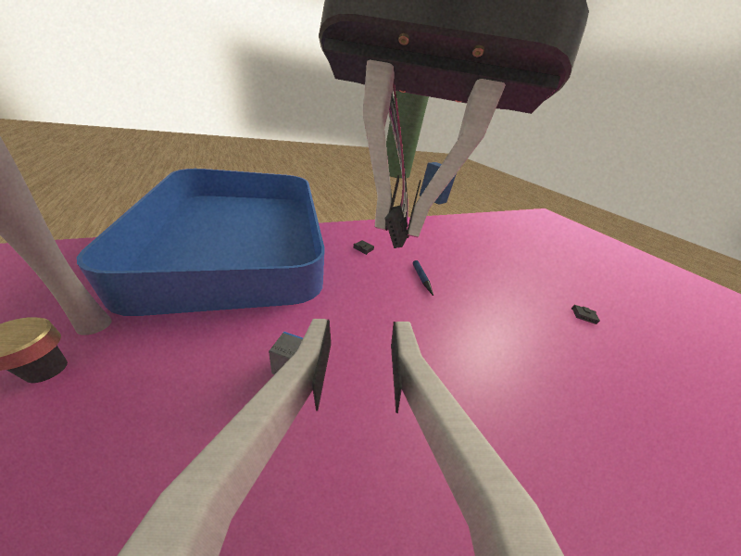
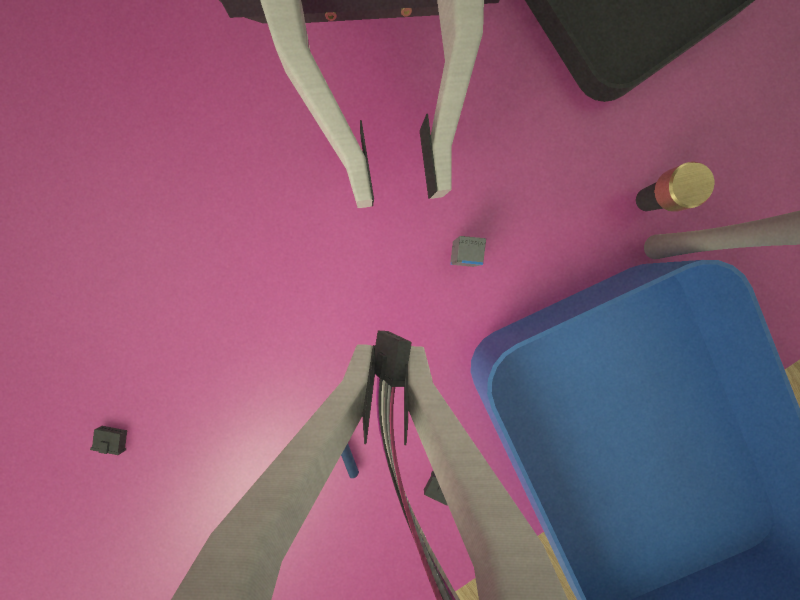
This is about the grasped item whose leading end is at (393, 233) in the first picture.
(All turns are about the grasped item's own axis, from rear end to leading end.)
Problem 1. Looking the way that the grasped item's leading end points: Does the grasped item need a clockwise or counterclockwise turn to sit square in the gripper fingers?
Counterclockwise

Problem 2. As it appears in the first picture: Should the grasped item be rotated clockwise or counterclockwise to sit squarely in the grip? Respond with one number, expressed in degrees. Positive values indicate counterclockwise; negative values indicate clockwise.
-28

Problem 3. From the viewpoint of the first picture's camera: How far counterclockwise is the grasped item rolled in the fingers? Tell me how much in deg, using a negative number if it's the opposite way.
28

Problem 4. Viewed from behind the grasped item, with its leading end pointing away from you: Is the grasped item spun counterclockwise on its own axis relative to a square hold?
No
